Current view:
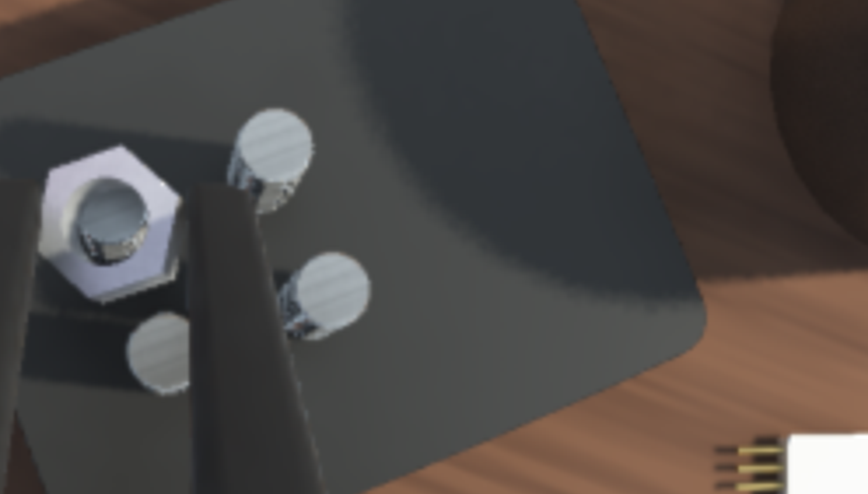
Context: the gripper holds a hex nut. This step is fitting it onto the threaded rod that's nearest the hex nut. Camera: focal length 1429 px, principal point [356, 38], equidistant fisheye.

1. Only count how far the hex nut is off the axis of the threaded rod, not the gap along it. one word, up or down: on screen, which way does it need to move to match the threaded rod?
up
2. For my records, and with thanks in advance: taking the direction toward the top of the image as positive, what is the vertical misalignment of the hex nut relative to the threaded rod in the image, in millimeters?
-3.0 mm
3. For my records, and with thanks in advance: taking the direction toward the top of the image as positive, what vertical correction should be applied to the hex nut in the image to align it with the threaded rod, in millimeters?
+3.0 mm
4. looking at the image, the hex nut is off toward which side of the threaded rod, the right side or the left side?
the right side
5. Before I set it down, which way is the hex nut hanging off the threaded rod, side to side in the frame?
Right
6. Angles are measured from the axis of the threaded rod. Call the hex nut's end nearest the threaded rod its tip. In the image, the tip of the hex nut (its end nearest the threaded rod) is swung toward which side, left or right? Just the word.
right
